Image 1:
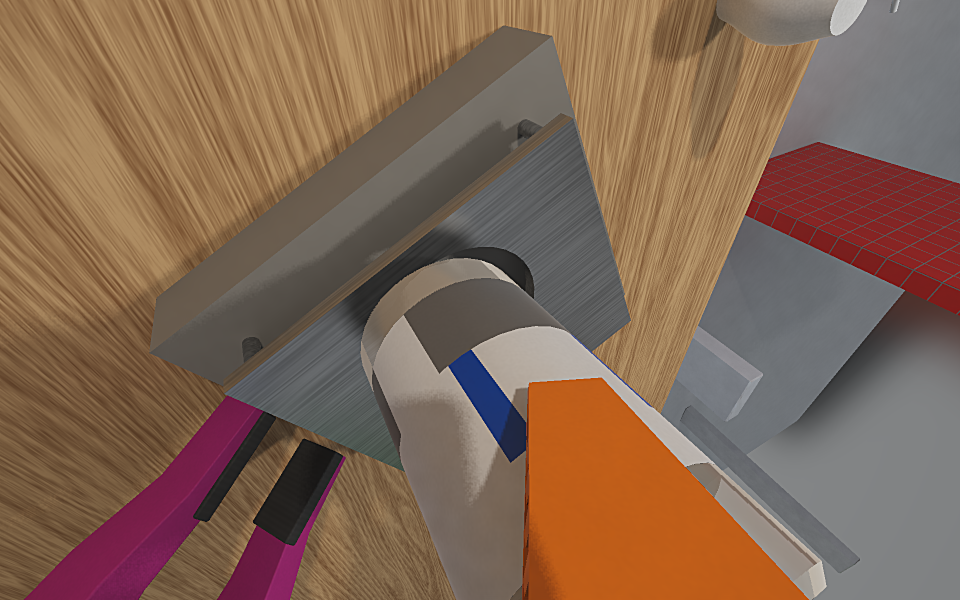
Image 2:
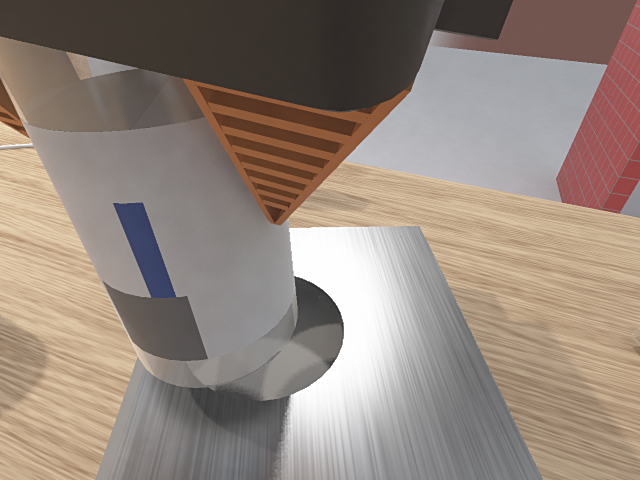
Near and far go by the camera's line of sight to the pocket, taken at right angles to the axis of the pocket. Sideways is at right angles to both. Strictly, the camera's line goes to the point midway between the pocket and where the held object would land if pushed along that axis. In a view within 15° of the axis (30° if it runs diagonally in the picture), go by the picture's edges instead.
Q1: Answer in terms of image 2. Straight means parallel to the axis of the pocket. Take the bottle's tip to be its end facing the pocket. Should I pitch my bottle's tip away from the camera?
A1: Yes.
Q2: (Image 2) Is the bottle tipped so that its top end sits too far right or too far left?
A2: left
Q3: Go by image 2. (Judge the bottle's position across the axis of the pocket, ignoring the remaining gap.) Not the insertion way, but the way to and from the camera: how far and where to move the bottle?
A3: 3.8 mm farther from the camera
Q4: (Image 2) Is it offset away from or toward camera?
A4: Toward
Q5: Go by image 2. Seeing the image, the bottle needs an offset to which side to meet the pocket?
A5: The right
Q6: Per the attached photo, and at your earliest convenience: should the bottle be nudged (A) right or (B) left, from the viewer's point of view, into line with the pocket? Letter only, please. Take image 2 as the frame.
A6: A
